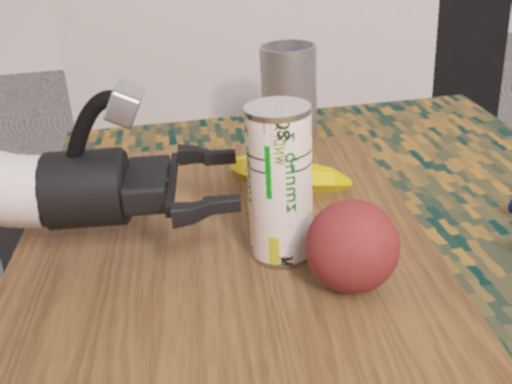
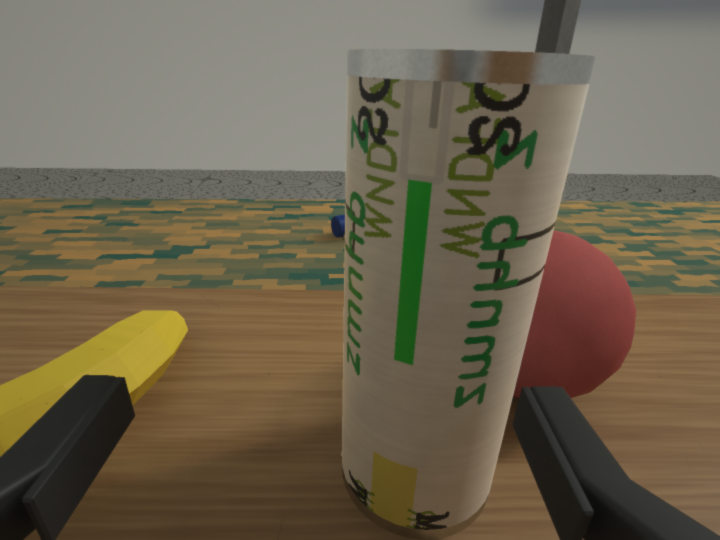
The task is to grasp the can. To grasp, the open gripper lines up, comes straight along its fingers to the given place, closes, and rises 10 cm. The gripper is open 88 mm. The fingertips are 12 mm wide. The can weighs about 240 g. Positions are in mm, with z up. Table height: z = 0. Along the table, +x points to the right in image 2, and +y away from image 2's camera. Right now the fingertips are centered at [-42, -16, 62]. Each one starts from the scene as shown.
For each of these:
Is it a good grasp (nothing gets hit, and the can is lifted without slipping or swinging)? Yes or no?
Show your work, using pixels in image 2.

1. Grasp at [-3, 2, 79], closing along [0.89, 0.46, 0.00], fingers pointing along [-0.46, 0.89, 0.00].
Open fingertips: [323, 343] and [599, 268]
Their height above the table: 79 mm
Way in: clear.
The fingers overlap it by 9 mm from their tips.
They meet a corner or a slope.
That's too steep for friction to hold.
Answer: No

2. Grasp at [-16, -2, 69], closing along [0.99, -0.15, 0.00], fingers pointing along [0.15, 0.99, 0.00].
Open fingertips: [265, 321] and [618, 360]
Their height above the table: 69 mm
Way in: clear.
The fingers overlap it by 7 mm from their tips.
They meet a corner or a slope.
That's too steep for friction to hold.
Answer: No

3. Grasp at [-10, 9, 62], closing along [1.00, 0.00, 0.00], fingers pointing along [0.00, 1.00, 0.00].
Open fingertips: [287, 334] and [596, 342]
Their height above the table: 62 mm
Way in: clear.
The fingers overlap it by 19 mm from their tips.
Width at the pads: 50 mm
Once gripped, the pads press on it about 20° from head-on.
Weight: about 240 g
Center of mass: [433, 308]
The pads can hold that.
Answer: Yes

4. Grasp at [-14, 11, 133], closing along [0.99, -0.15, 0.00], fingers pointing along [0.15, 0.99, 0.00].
Open fingertips: [265, 51] and [684, 63]
Their height above the table: 133 mm
Way in: clear.
The fingers overlap it by 21 mm from their tips.
Width at the pads: 50 mm
Once gripped, the pads press on it about 15° from head-on.
Weight: about 240 g
Center of mass: [433, 308]
The pads can hold that.
Answer: Yes

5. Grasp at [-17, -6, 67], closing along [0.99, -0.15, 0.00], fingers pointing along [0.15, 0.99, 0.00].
Open fingertips: [258, 336] and [620, 378]
Their height above the table: 67 mm
Way in: clear.
The fingers overlap it by 3 mm from their tips.
They only catch its edge, so the first finger pushes it aside.
Answer: No

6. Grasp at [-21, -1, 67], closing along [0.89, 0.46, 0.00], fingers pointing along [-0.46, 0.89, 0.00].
Open fingertips: [237, 399] and [533, 309]
Their height above the table: 67 mm
Way in: clear.
The fingers overlap it by 14 mm from their tips.
They meet a corner or a slope.
That's too steep for friction to hold.
Answer: No
